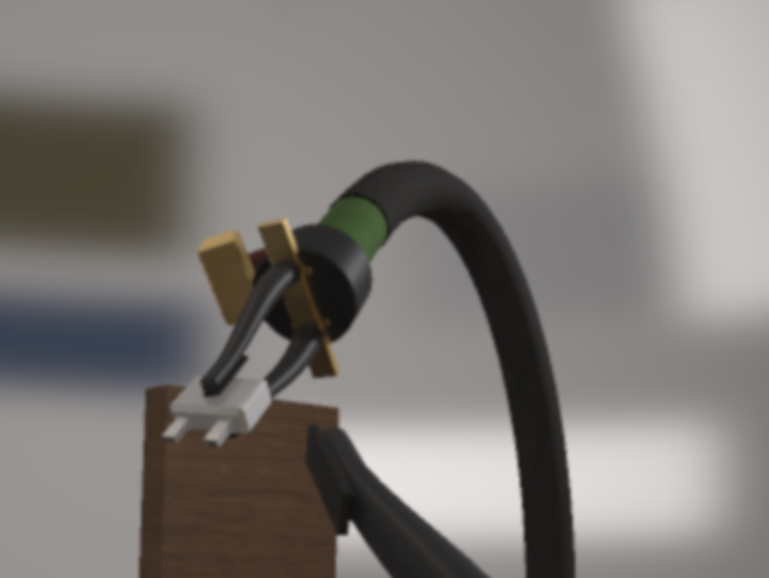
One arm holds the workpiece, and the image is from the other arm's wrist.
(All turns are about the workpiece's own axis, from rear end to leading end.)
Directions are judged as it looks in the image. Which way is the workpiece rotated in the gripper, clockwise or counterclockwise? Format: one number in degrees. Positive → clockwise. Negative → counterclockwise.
6.6
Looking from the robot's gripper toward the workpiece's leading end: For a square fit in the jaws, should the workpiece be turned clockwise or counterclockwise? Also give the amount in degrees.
Clockwise, 6.6°
